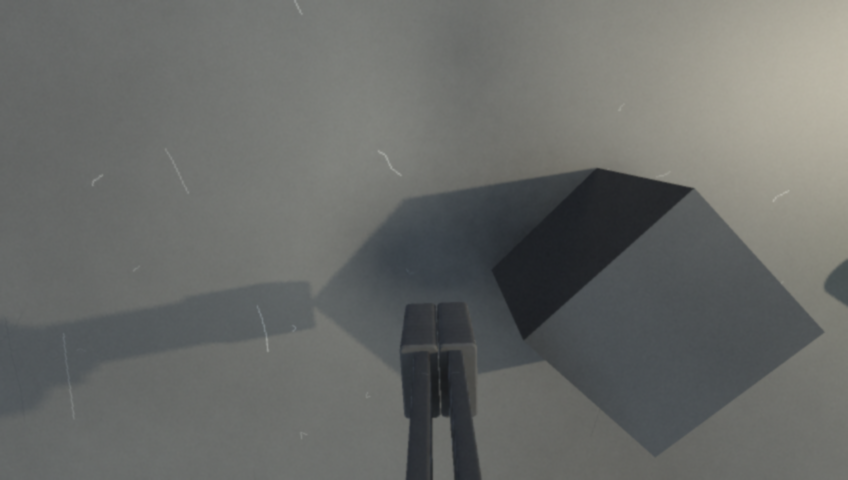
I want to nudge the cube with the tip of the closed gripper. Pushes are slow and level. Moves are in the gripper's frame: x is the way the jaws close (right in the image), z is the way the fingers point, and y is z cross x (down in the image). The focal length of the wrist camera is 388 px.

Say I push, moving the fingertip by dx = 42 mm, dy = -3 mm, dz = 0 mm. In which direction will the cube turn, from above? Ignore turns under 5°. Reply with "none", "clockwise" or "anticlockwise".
none

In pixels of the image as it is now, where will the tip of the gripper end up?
(568, 319)

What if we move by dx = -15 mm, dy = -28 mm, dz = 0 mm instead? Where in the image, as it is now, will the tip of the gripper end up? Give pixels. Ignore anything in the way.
(384, 252)

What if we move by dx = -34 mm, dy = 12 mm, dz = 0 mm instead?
(336, 369)

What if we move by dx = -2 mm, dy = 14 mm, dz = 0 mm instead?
(433, 371)

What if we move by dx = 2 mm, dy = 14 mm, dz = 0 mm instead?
(446, 372)

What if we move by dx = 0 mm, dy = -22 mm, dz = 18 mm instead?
(434, 250)
